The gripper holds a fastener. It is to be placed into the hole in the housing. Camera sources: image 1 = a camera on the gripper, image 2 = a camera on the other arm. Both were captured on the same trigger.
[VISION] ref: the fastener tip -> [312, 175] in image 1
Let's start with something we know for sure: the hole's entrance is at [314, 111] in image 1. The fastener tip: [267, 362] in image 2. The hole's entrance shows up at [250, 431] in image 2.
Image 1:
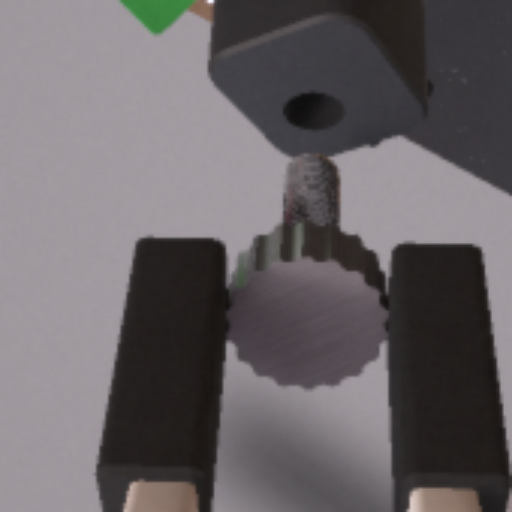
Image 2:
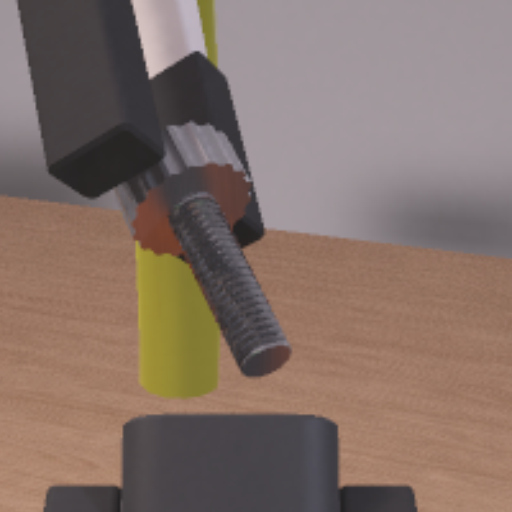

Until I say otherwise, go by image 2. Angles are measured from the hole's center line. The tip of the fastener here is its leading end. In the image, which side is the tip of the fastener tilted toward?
Right

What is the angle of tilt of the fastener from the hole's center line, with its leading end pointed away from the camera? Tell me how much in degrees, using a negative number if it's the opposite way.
-12

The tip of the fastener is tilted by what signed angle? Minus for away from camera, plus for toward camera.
+12°

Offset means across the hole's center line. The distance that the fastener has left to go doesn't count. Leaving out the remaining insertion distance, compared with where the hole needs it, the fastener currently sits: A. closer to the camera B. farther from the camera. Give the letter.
A

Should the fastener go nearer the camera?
No
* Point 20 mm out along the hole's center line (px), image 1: [310, 270]
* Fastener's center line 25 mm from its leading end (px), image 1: [307, 313]
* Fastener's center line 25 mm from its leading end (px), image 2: [178, 184]
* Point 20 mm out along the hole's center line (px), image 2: [249, 248]
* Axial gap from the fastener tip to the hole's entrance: 7.1 mm
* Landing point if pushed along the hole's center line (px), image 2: [267, 428]
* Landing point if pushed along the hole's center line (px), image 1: [313, 123]
